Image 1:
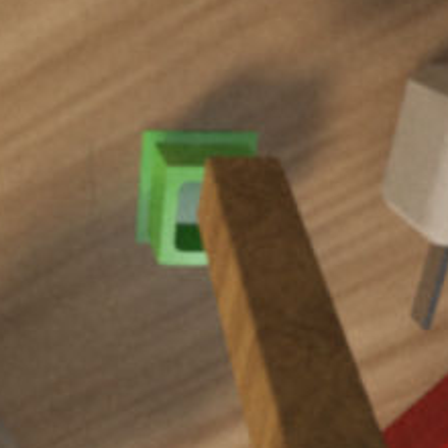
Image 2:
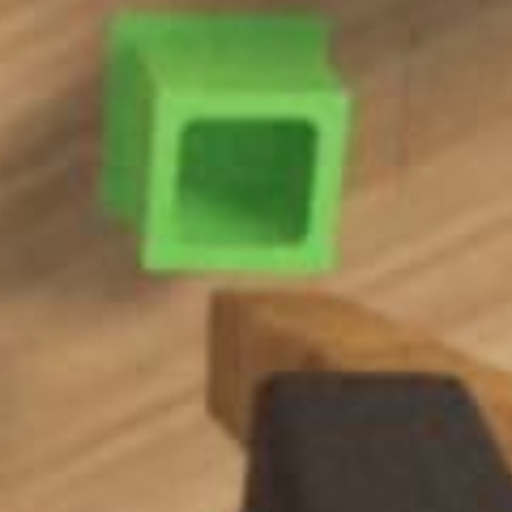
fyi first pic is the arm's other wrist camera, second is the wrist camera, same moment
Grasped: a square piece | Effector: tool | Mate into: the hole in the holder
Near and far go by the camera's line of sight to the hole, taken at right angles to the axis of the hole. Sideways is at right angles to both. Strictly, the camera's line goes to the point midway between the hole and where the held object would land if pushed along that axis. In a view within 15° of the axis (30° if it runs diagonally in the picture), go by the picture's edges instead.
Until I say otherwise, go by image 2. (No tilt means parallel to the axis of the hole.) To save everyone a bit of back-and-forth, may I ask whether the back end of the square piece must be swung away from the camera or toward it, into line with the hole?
Away
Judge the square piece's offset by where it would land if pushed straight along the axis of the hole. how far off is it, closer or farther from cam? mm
farther, 8.3 mm
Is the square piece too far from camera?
Yes
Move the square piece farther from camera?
No
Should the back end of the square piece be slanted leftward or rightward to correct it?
It should be slanted leftward.
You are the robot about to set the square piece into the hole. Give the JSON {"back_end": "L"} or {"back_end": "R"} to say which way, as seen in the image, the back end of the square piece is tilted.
{"back_end": "R"}
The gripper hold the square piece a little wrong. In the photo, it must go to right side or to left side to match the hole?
Right side
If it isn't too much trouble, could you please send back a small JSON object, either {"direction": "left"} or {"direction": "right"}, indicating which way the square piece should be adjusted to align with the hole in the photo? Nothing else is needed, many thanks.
{"direction": "right"}
